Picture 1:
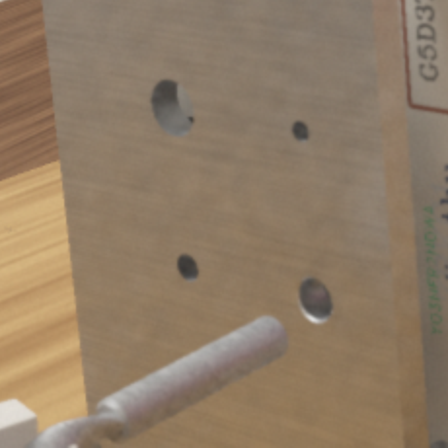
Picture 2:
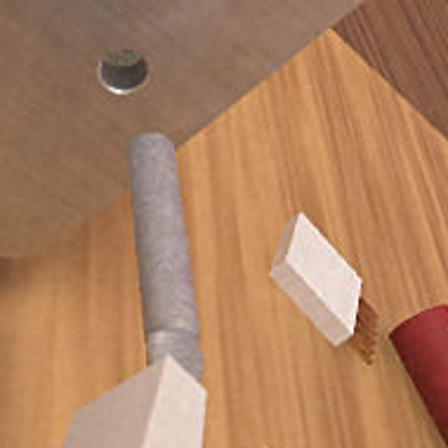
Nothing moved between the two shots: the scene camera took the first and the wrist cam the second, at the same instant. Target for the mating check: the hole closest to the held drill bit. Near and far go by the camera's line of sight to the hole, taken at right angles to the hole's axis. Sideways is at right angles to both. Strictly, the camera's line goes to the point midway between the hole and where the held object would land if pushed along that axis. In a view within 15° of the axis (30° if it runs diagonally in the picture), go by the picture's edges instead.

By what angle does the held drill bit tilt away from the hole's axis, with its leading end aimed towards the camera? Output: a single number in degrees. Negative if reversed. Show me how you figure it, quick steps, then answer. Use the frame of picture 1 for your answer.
Leading end at (274, 335)
30 mm back along its center line: (79, 439)
If it were straight, that would be at (77, 439)
The difference has a component of 2.5 px closer to the camera
At about 5.94 px/mm, that's 2.5 / 5.94 = 0.4 mm
Its rear end leans asin(0.4 / 30) = 1° that way, so its leading end points farther from the camera
So: -1
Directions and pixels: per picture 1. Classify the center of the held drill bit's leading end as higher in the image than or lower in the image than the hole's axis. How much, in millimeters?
1.5 mm lower
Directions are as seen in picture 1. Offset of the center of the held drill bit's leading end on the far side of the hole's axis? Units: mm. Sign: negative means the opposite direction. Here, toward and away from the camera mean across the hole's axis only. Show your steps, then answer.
Picture 1: leading end at (274, 335), hole at (314, 299)
Picture 2: leading end at (149, 148), hole at (123, 72)
Let g be the gap along the axis, d the offset away from picture 1's camera, and s the offset downward in picture 1
s ≈ 1.5 mm
In picture 1 it looks 5.7 mm out along the axis: 0.73 g + 0.69 d = 5.7
In picture 2 it looks 2.0 mm across the axis (right is positive): -0.96 d - 0.28 s = 2.0
Solving: g = 10.2 mm, d = -2.5 mm
So: -2.5
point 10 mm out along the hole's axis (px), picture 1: (256, 329)
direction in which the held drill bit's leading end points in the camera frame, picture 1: [0.63, -0.21, 0.75]
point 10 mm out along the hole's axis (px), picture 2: (128, 131)
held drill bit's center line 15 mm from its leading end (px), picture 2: (162, 252)
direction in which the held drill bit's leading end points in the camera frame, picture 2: [-0.12, -0.70, 0.70]
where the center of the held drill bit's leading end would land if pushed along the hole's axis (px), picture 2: (143, 86)
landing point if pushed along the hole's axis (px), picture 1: (333, 304)
